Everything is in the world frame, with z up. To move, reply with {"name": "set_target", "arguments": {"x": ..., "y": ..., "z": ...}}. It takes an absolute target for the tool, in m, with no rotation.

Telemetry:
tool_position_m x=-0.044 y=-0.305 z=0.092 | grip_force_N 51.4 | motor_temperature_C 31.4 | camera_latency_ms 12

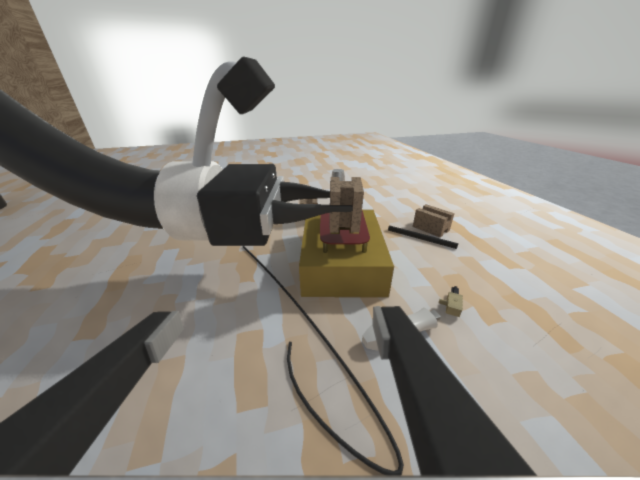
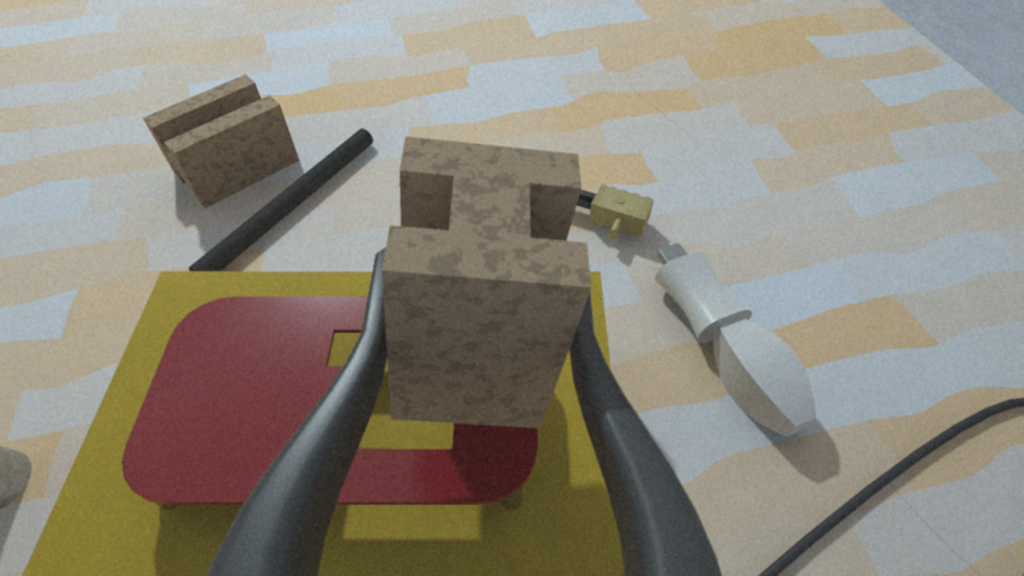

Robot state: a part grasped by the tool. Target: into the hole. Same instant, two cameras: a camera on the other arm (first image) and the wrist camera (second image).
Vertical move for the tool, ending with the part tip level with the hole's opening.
{"name": "set_target", "arguments": {"x": -0.044, "y": -0.305, "z": 0.078}}

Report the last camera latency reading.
12 ms
